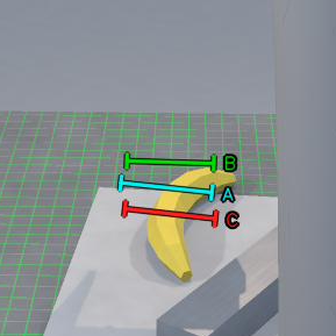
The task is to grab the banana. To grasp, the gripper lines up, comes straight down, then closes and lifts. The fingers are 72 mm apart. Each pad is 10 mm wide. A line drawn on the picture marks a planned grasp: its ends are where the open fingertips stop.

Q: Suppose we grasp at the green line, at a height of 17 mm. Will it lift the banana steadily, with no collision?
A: No
